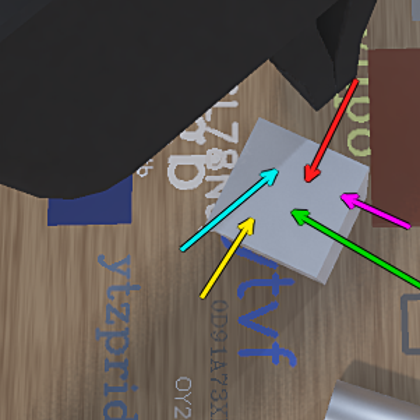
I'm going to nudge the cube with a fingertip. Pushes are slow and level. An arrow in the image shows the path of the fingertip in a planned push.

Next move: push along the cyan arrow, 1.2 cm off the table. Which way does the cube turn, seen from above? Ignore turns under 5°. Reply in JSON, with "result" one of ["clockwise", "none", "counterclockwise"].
{"result": "clockwise"}
